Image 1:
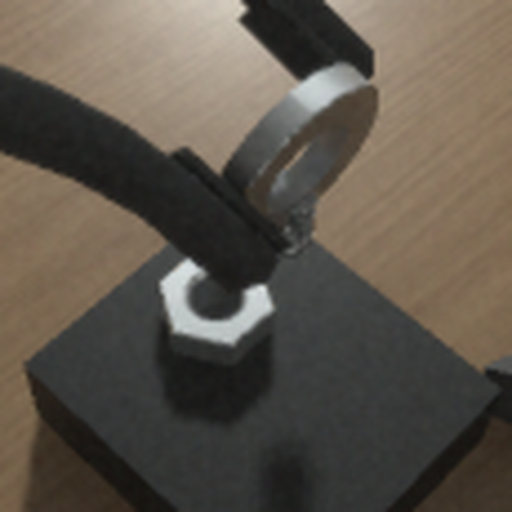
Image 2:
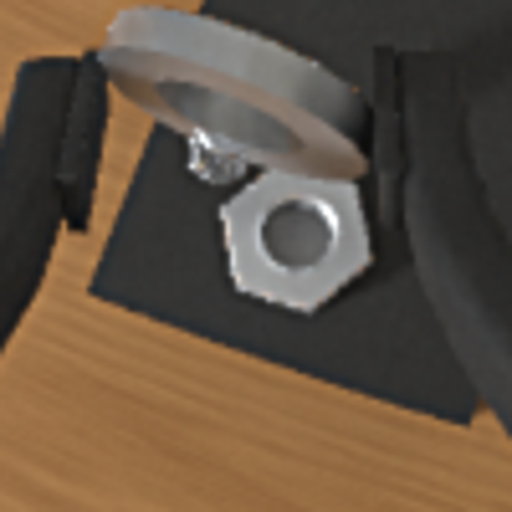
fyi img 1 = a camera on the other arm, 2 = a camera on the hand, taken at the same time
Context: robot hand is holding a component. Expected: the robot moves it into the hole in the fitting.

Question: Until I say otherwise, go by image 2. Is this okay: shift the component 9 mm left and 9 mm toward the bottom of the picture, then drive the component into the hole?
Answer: Not yet. That move goes the wrong way. Tilt the component's top 7° left and 4° toward the bottom of the picture, pivoting on its tip. Shift the component 9 mm right and 9 mm toward the bottom of the picture. Then slide it straight in.
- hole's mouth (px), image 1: [215, 295]
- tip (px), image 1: [287, 235]
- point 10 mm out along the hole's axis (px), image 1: [215, 262]
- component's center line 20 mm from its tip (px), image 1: [293, 177]
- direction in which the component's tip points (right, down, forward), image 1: [-0.02, 0.41, 0.91]
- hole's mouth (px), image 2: [296, 233]
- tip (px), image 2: [221, 152]
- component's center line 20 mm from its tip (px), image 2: [233, 111]
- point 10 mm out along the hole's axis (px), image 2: [295, 224]
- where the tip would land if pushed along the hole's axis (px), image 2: [226, 166]
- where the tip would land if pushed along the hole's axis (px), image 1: [285, 272]
